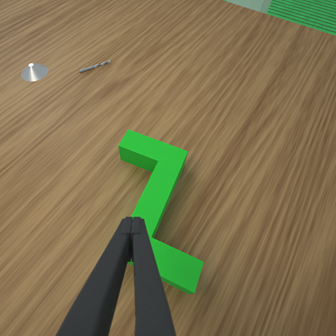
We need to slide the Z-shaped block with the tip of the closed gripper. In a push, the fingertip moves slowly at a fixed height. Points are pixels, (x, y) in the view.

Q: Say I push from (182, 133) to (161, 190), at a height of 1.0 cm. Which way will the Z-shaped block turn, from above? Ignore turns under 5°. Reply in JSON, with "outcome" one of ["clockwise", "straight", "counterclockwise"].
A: {"outcome": "straight"}
